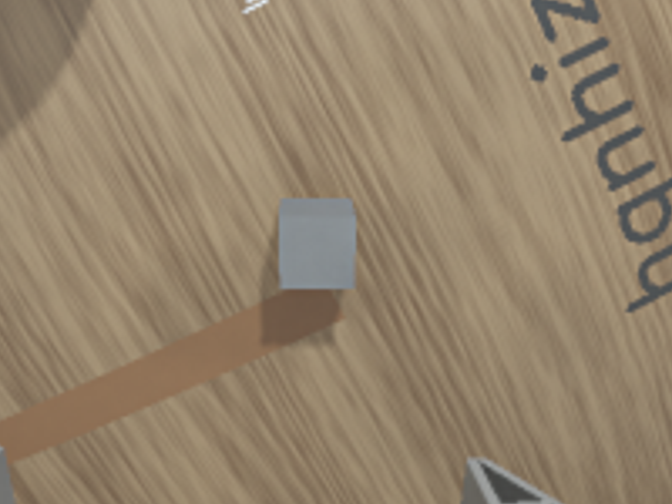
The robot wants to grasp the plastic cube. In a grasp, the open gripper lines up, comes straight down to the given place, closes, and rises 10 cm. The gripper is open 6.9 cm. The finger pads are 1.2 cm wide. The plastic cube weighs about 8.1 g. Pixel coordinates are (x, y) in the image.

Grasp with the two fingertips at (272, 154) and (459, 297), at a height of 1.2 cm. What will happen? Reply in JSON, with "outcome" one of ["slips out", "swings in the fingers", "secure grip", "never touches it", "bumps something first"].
{"outcome": "slips out"}
